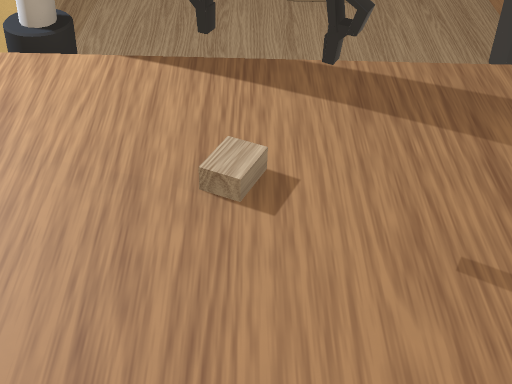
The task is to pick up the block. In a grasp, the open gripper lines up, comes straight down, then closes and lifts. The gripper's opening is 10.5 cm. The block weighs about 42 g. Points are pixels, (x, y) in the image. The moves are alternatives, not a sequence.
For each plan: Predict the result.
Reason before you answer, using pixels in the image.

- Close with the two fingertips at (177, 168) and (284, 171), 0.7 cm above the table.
Way in: clear.
The fingers overlap it by 1.9 cm from their tips.
Width at the pads: 5.1 cm
Once gripped, the pads press on it about 15° from head-on.
Weight: about 42 g
Center of mass: (233, 167), 0.6 cm horizontally from the middle of where it's gripped
The pads can hold that.
Answer: It's held firmly, and lifts cleanly.

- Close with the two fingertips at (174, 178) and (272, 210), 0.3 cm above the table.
Way in: clear.
The fingers overlap it by 2.4 cm from their tips.
Width at the pads: 4.3 cm
Once gripped, the pads press on it head-on.
Weight: about 42 g
Center of mass: (233, 167), 2.9 cm horizontally from the middle of where it's gripped
The pads can hold that.
Answer: It's held firmly, and lifts cleanly.

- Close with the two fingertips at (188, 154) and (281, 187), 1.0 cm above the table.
Way in: clear.
The fingers overlap it by 1.6 cm from their tips.
Width at the pads: 4.4 cm
Once gripped, the pads press on it about 5° from head-on.
Weight: about 42 g
Center of mass: (233, 167), 0.1 cm horizontally from the middle of where it's gripped
The pads can hold that.
Answer: It's held firmly, and lifts cleanly.
